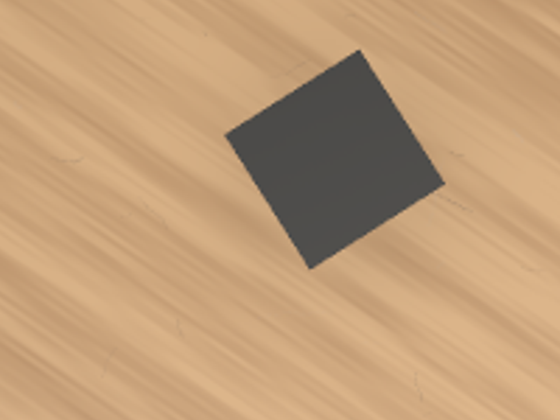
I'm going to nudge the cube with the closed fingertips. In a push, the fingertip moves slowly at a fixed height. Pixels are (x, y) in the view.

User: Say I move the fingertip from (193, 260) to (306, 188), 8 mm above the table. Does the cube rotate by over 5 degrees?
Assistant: No
